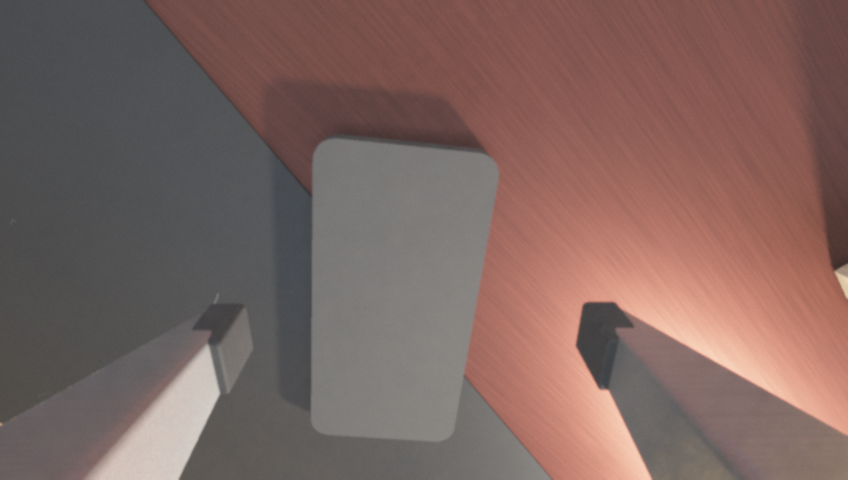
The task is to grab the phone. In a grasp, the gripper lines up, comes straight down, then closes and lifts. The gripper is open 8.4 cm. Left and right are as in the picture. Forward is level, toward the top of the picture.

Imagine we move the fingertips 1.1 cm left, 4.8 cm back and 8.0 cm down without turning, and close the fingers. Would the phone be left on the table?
Yes
